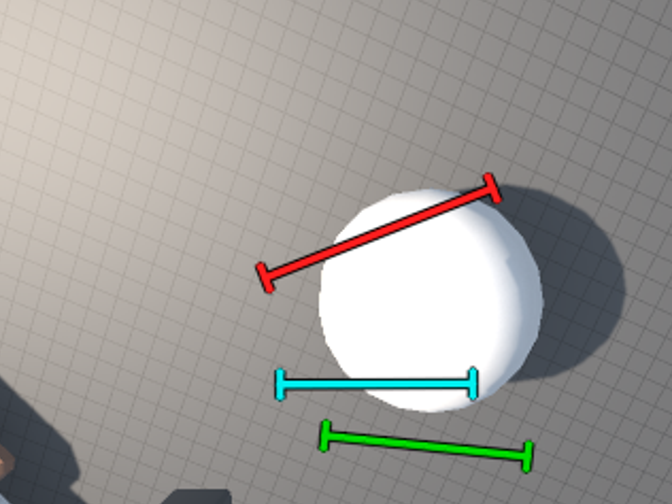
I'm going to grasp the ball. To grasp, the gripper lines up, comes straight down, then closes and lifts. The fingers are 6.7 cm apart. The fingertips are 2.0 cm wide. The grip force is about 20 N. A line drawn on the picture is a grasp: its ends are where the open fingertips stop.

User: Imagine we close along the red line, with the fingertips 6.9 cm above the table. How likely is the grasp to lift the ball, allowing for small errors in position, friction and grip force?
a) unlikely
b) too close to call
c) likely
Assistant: a
